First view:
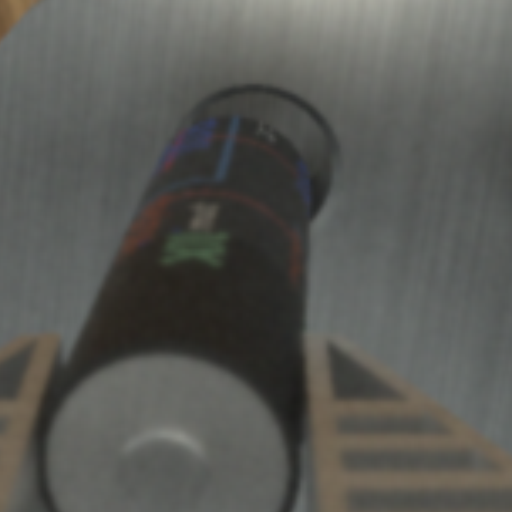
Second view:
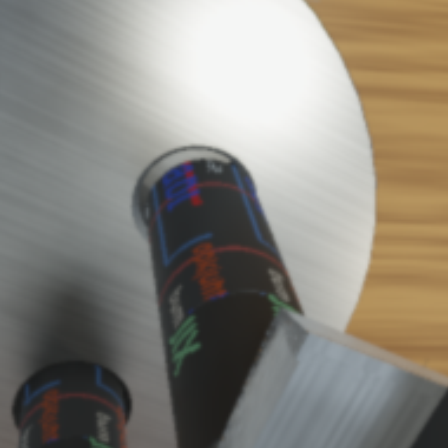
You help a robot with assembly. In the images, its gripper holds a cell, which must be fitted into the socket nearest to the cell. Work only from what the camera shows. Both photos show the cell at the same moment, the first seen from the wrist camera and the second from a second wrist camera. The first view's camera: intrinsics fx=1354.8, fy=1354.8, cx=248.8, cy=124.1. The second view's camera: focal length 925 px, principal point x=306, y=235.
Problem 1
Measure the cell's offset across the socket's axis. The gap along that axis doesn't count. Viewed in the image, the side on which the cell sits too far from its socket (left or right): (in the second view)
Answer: Right

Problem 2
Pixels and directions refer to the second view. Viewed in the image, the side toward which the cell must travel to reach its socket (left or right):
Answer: Left

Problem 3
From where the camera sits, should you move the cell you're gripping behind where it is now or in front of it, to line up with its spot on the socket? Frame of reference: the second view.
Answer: Behind

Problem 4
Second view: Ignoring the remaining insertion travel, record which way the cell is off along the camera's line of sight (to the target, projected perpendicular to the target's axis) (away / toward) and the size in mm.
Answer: Toward, 2.1 mm

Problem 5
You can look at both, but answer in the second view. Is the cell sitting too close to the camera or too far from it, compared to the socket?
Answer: Too close
